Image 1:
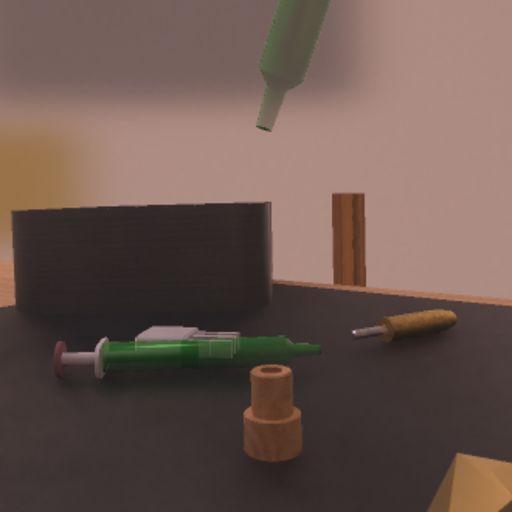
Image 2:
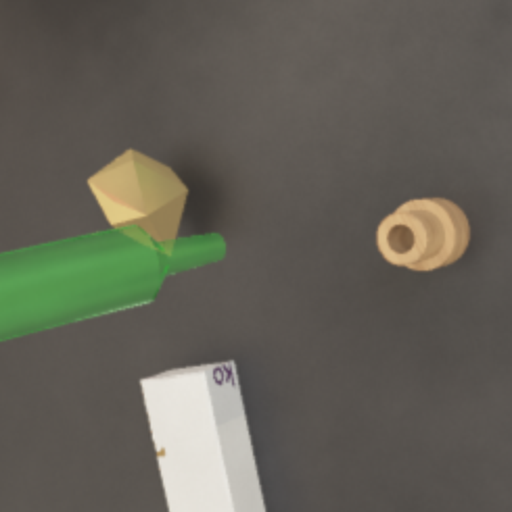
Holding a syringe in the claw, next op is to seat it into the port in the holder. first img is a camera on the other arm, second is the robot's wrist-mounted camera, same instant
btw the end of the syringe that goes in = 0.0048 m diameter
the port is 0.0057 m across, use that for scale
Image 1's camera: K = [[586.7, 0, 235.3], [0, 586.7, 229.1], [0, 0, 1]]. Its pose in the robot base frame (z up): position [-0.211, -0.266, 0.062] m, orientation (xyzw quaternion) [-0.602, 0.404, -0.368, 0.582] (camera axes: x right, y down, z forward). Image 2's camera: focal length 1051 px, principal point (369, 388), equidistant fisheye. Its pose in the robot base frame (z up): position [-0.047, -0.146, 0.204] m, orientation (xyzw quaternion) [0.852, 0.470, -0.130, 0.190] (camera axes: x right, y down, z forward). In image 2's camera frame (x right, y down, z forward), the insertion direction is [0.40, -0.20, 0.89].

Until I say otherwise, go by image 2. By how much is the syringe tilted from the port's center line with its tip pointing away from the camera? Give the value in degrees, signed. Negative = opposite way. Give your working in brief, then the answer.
If it were straight, the syringe would be seen about 32° from end-on
It's seen about 58° from end-on
Its rear end leans 58 - 32 = 26° away from the camera, so its tip points towards the camera
=> -26

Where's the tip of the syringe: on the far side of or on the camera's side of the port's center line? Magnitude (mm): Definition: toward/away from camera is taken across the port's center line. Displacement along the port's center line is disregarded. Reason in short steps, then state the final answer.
Image 2: tip at (218, 246), port at (400, 239)
Image 1: tip at (263, 128), port at (271, 370)
Let g be the gap along the axis, d the offset away from image 2's camera, and s the offset downward in image 2
s ≈ -3.9 mm
In image 2 it looks 25.3 mm out along the axis: 0.38 g + 0.93 d + 0.02 s = 25.3
In image 1 it looks 54.9 mm out along the axis: 0.96 g - 0.2 d + 0.2 s = 54.9
Solving: g = 58.7 mm, d = 3.3 mm
=> Far side, 3.3 mm

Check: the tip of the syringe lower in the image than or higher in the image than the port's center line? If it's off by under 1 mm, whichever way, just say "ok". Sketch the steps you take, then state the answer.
Tip at (218, 246), port at (400, 239)
Gap along the axis ≈ 58.8 mm
Pushed straight in, it lands at (381, 221)
Its miss has a component of 20.7 px up in the image
Scale that way ≈ 5.24 px/mm
Offset = 20.7 / 5.24 = 4.0 mm
=> Higher

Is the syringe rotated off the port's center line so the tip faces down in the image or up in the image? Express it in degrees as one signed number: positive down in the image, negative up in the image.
-2
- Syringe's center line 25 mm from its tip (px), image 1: (298, 20)
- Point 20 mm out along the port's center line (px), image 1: (269, 289)
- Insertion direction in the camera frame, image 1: [0.03, 1.00, 0.05]
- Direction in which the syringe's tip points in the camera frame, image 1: [-0.29, 0.89, 0.34]
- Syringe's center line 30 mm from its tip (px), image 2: (23, 291)
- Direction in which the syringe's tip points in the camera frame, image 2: [0.74, -0.26, 0.62]
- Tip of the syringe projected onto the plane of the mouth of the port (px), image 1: (269, 376)

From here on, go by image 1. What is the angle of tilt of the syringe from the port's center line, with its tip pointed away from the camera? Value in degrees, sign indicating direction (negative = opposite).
17

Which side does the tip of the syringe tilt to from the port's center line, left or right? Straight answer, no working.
Left

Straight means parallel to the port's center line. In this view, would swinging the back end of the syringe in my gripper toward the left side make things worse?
No
